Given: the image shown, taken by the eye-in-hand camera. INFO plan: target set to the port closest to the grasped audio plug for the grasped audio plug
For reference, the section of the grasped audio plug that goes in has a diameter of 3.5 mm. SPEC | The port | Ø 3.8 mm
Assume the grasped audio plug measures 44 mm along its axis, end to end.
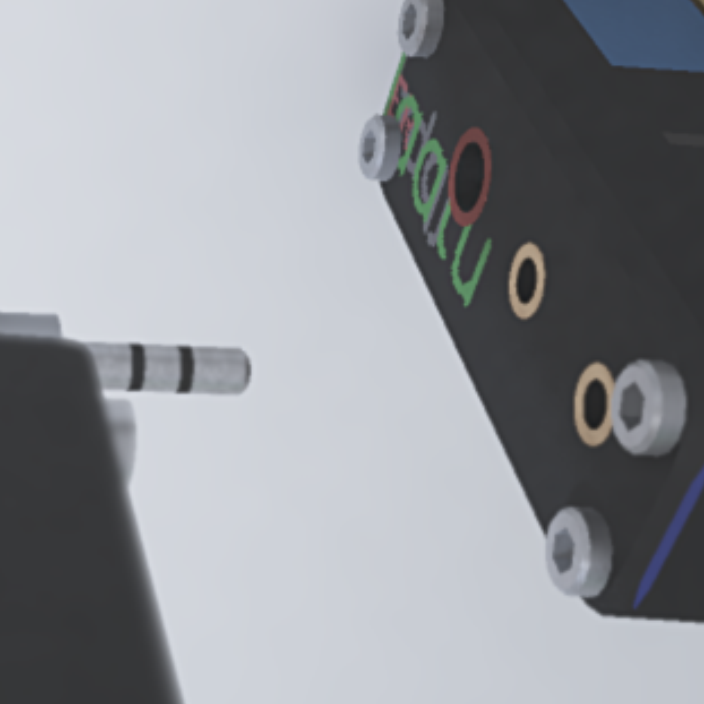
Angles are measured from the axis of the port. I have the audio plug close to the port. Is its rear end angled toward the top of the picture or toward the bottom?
Bottom
